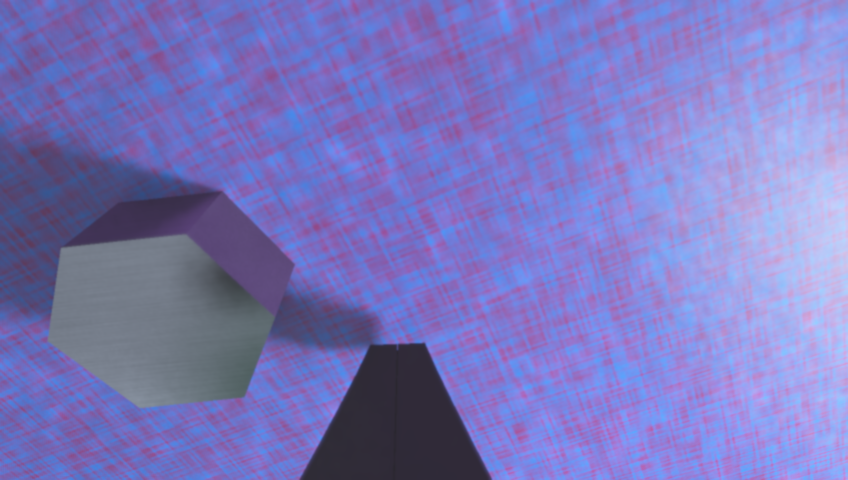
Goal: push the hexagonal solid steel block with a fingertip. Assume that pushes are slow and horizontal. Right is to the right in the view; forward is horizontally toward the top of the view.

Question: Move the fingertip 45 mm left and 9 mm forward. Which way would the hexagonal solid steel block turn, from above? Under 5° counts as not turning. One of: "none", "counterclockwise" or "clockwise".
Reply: clockwise
